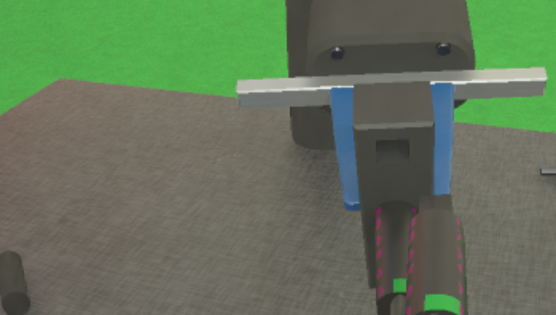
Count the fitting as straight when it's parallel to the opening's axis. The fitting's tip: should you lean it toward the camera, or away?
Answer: toward

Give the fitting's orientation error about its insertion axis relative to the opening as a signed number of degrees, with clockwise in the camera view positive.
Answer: -7°

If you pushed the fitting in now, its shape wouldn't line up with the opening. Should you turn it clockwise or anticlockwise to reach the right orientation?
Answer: Turn it clockwise.

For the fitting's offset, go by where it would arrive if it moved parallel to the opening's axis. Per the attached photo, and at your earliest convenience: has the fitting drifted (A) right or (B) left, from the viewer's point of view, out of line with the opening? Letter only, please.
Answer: A

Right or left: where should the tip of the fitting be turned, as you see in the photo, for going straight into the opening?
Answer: left
